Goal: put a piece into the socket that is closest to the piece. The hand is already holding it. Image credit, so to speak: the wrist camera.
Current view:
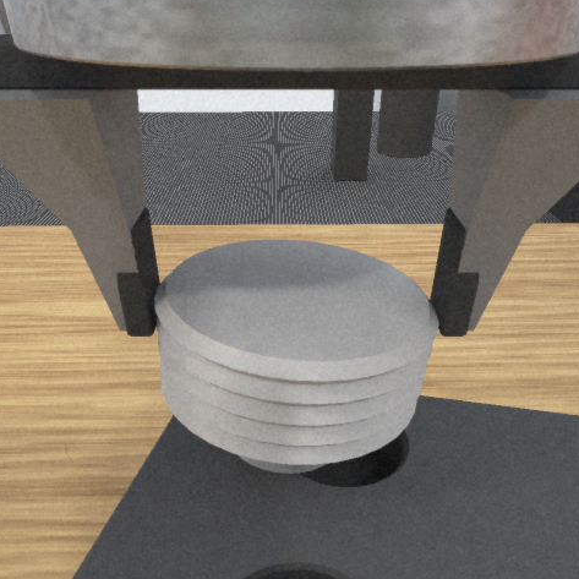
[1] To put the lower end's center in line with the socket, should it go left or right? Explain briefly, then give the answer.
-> Lower end at (284, 432), socket at (342, 439)
Gap along the axis ≈ 2.1 mm
Pushed straight in, it lands at (284, 438)
Its miss has a component of 57.6 px left
Scale that way ≈ 3.98 px/mm
Offset = 57.6 / 3.98 = 14.5 mm
=> Right
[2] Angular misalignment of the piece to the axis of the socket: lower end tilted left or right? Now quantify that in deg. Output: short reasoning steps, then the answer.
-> Lower end at (284, 432)
30 mm back along its center line: (295, 326)
If it were straight, that would be at (284, 326)
The difference has a component of 10.8 px right
At about 4.65 px/mm, that's 10.8 / 4.65 = 2.3 mm
Its top leans asin(2.3 / 30) = 4° that way, so its lower end points left
=> 4 degrees left
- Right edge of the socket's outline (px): (404, 441)
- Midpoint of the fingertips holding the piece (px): (296, 321)
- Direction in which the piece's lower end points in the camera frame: [-0.08, 0.78, 0.62]
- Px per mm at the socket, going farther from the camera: 2.6
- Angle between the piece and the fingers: 4 degrees
